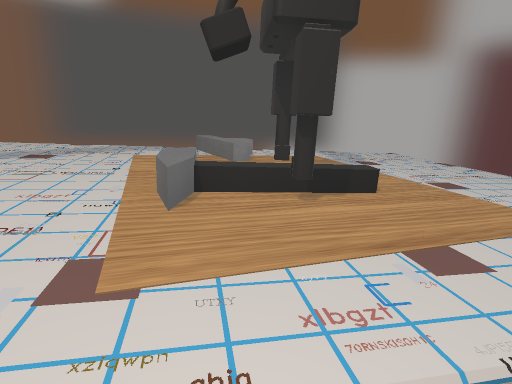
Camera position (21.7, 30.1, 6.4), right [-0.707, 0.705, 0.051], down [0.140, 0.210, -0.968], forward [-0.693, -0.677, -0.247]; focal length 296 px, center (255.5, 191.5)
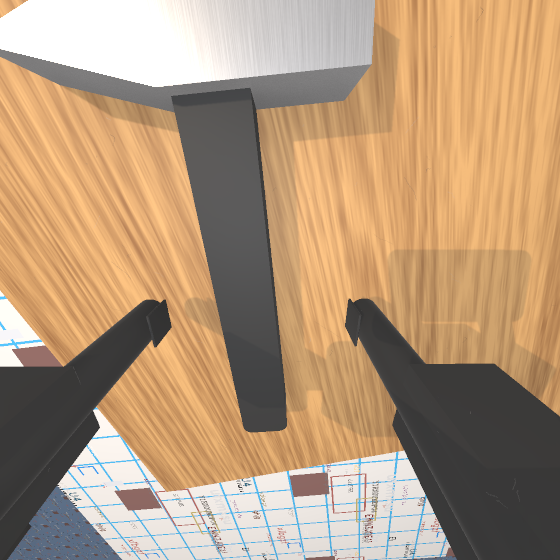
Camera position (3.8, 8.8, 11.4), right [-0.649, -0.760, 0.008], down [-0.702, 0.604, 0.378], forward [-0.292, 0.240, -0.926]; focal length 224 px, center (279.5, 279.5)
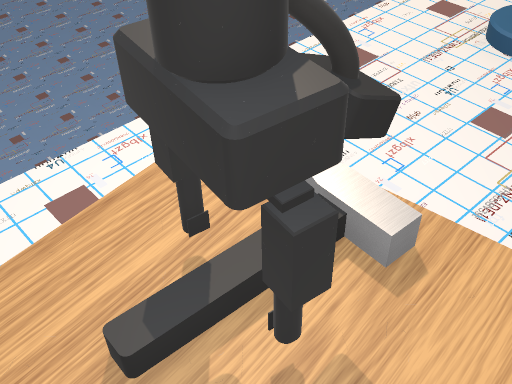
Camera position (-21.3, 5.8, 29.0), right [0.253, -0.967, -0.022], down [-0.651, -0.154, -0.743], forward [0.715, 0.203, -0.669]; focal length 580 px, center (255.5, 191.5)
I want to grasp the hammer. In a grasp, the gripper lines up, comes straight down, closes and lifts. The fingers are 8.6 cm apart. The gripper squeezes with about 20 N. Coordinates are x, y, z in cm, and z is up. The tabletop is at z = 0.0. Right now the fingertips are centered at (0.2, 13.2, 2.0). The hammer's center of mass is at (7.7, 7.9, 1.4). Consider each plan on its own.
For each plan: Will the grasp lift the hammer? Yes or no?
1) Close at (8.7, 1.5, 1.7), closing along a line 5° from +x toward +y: No
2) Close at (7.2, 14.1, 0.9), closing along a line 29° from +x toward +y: No
